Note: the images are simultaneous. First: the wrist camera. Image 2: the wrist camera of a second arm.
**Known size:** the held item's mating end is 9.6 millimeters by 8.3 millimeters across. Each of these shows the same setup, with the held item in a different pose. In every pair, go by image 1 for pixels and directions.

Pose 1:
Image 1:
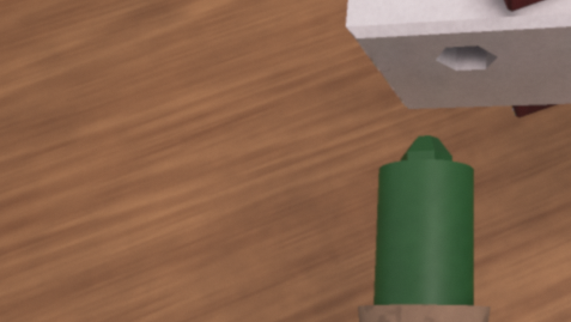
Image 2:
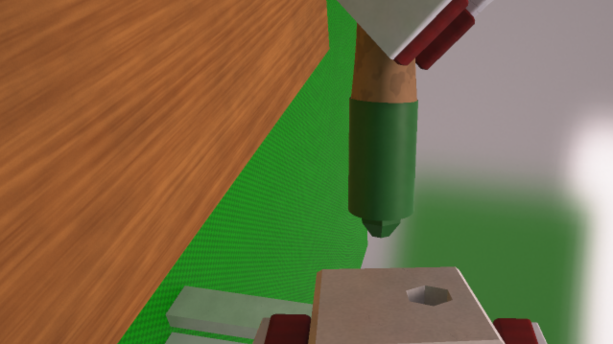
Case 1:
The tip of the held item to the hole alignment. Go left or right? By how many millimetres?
right, 6.3 mm
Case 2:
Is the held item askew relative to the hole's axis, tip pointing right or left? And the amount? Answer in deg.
left, 2 deg
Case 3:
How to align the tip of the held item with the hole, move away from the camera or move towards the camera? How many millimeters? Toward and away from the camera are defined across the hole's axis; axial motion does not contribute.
towards, 11.5 mm
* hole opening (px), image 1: [466, 58]
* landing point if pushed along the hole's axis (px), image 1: [429, 83]
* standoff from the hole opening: 10.7 mm

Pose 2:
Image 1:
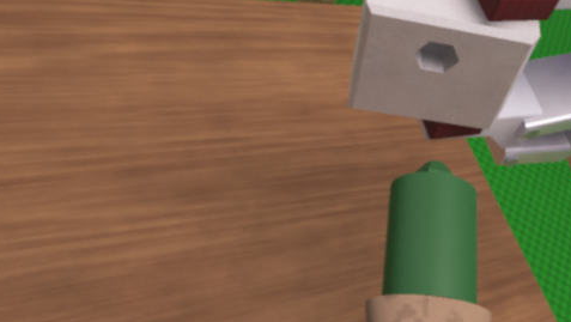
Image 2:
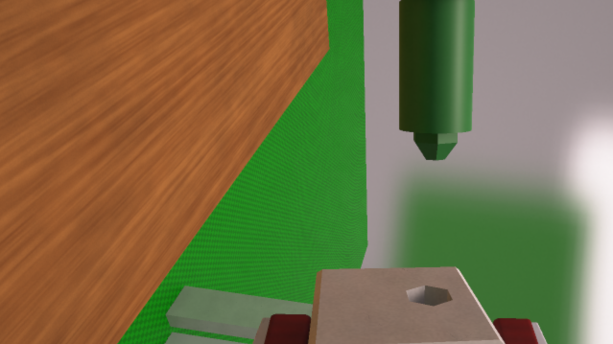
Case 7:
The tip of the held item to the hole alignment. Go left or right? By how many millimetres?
0.0 mm
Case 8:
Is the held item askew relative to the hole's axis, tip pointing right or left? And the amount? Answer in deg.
right, 1 deg
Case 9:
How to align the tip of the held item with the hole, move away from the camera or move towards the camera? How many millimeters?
0.0 mm
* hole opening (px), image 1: [436, 57]
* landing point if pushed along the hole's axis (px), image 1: [436, 57]
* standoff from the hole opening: 29.2 mm

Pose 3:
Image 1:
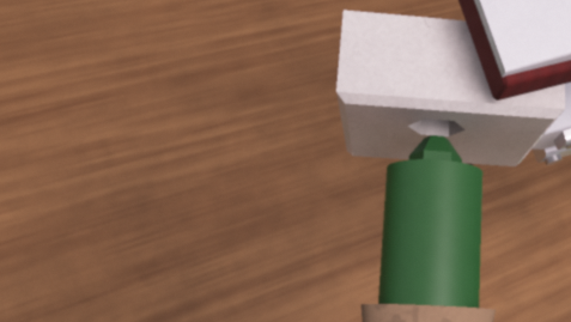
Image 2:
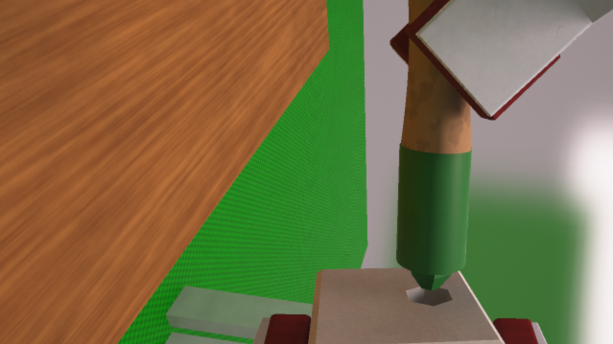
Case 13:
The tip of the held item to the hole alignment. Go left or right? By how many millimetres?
0.0 mm
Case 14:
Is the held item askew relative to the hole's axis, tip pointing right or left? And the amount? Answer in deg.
0 deg
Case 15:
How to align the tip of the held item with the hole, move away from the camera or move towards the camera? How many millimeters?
0.0 mm
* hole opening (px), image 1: [436, 127]
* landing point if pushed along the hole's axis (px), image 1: [436, 127]
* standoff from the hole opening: 2.0 mm
